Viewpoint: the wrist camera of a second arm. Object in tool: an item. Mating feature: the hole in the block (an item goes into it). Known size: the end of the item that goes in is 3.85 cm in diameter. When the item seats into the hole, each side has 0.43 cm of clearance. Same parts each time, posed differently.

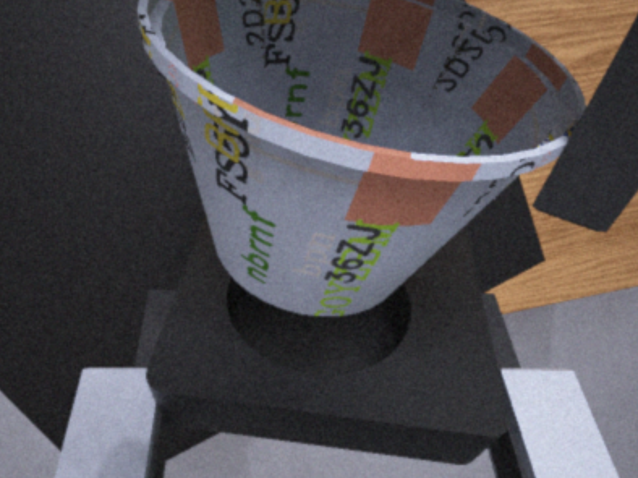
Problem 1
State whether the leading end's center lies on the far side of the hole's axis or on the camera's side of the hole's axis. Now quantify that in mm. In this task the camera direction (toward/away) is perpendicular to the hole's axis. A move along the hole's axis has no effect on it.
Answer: 8 mm to the camera's side

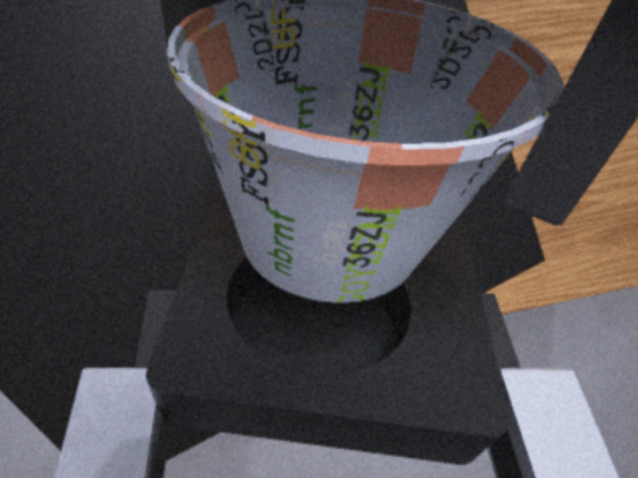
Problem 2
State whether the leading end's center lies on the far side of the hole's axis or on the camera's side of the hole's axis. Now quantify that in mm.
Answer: 0 mm

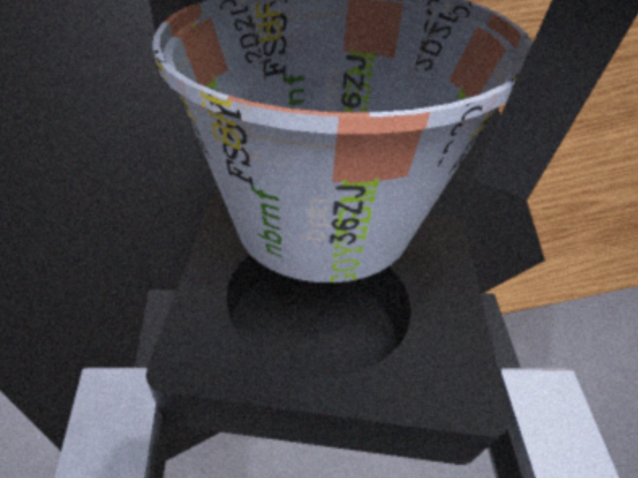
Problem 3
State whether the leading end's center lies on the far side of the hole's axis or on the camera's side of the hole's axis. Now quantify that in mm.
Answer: 4 mm to the far side

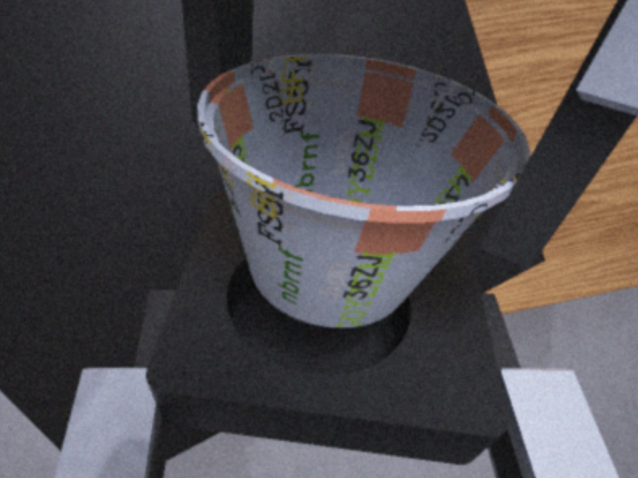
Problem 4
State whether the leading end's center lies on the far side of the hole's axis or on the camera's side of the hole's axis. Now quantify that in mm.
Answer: 3 mm to the far side
